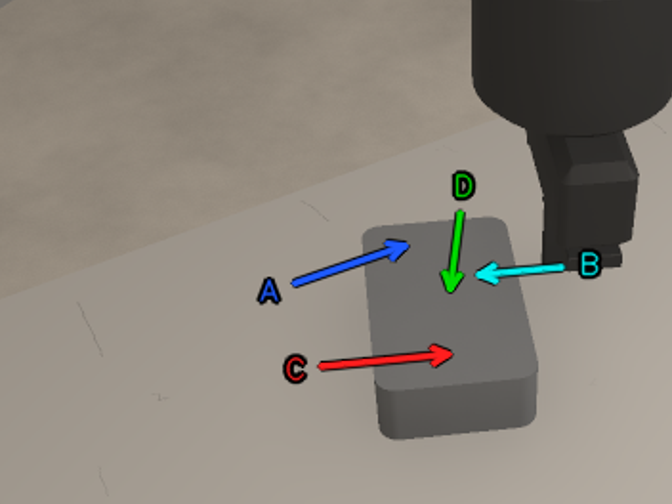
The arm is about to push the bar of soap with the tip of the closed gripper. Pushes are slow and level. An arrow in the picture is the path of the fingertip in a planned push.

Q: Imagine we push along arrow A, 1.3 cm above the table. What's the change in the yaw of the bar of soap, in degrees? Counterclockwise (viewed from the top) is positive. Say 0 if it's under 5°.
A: -22

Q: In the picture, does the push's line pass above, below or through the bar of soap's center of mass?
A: Above it

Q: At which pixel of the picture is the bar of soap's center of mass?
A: [445, 322]

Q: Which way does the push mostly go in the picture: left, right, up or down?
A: right

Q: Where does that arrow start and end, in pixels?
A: From [294, 283] to [404, 245]
